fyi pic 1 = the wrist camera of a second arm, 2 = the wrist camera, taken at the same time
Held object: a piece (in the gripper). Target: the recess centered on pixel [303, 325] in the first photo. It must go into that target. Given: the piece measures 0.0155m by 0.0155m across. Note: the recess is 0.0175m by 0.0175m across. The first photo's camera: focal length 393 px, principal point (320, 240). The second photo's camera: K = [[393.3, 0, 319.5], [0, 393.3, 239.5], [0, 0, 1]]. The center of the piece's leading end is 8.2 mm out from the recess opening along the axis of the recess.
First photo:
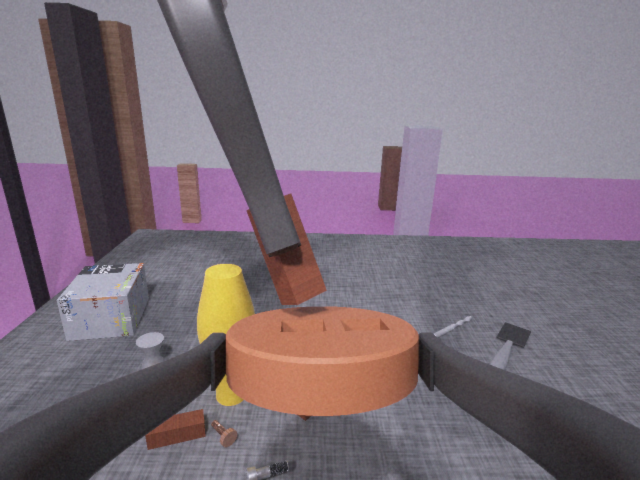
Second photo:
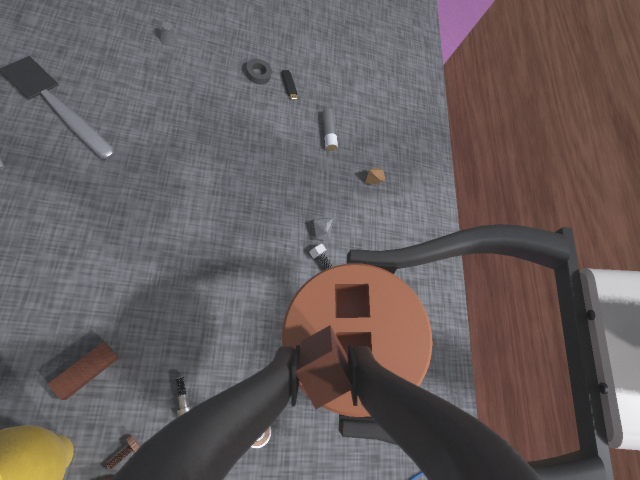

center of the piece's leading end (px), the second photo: (323, 347)
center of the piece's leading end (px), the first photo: (303, 297)
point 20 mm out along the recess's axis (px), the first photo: (303, 276)
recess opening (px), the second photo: (354, 350)
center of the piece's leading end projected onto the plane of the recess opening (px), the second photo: (323, 349)
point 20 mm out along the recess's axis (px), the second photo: (357, 346)
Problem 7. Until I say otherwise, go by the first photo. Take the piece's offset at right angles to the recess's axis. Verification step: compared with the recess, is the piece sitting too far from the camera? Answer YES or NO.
YES
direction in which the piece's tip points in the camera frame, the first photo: [0.34, 0.94, 0.07]
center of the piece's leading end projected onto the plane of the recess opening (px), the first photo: (303, 316)
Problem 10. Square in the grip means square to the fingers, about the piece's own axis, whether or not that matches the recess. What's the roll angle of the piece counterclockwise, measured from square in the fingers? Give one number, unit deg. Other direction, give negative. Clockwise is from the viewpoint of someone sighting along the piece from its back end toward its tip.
29
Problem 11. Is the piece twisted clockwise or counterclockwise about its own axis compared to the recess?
counterclockwise
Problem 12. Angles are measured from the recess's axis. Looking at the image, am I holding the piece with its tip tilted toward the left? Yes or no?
No
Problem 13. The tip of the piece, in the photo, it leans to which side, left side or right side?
right
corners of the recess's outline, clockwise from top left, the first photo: (281, 320), (323, 319), (326, 331), (280, 332)
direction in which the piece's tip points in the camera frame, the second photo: [0.01, 0.01, 1.00]
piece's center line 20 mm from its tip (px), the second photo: (323, 359)
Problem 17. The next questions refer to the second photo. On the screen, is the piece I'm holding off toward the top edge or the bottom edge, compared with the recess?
top
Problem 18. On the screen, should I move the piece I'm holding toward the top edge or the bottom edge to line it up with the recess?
bottom
